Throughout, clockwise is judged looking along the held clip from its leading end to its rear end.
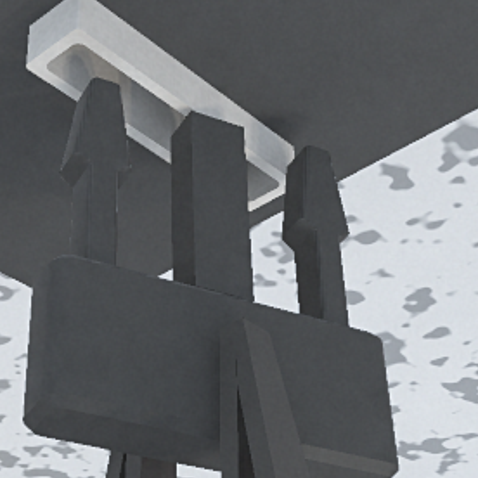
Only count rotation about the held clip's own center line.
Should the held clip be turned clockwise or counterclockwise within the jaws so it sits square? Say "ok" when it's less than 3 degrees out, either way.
counterclockwise
